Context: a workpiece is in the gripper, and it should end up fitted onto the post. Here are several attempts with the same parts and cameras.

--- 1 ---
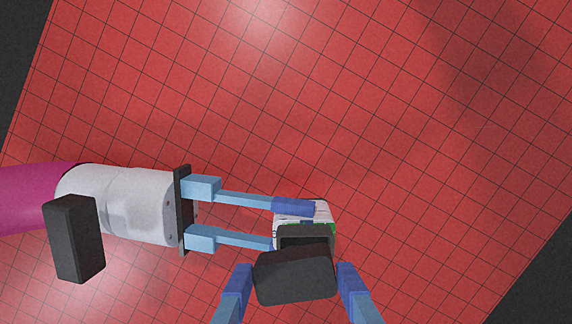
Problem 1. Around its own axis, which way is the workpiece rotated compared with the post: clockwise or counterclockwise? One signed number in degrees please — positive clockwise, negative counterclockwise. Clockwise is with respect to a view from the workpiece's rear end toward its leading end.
-12

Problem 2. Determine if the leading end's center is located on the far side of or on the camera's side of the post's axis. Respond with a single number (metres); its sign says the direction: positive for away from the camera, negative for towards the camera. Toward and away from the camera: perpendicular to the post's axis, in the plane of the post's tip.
-0.0072

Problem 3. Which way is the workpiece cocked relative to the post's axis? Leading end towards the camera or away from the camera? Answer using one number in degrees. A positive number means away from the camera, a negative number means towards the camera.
9

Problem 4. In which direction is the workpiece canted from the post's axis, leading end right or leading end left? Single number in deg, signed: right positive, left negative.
5

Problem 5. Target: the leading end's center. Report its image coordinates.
[295, 265]

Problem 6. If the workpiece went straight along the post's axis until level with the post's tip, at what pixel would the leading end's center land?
[294, 240]

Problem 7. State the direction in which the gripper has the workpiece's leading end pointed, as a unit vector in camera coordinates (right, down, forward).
[0.11, -0.12, 0.99]

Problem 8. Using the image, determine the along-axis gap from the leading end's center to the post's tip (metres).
0.0294 m

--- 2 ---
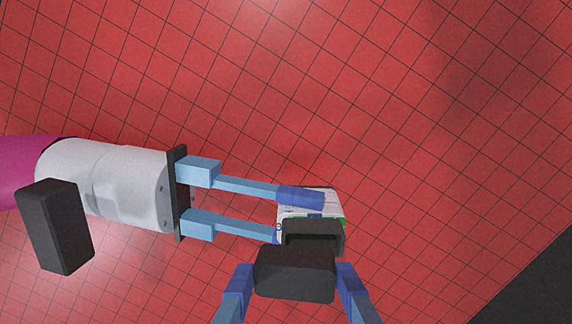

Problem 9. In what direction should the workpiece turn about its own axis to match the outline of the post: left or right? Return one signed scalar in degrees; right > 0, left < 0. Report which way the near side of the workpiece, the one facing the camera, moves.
2

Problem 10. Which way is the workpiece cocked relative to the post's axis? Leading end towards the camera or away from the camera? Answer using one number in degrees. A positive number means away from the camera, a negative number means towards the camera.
2

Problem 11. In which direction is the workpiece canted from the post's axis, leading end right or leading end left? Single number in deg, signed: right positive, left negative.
8

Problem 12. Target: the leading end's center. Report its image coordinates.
[296, 261]

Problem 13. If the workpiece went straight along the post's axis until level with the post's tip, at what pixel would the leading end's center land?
[296, 246]

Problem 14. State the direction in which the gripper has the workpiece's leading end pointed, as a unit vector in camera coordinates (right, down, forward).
[0.15, -0.35, 0.92]

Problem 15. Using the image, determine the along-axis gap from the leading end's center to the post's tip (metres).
0.0150 m

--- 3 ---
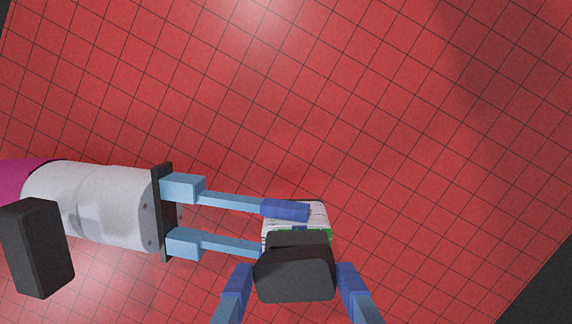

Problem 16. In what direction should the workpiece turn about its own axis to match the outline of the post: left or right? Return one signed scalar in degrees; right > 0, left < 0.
15

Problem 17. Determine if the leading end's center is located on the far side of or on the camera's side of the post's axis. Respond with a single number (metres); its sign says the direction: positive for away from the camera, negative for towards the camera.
-0.0003

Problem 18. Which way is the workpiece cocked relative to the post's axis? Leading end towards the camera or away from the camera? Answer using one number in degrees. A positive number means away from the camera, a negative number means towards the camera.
8

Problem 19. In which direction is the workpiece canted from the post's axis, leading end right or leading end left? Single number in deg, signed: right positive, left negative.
15

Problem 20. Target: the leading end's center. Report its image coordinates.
[298, 265]

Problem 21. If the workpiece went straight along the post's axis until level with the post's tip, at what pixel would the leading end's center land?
[298, 257]

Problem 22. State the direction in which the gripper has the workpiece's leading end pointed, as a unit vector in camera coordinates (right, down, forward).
[0.28, -0.16, 0.95]

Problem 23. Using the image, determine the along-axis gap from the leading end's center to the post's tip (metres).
0.0074 m
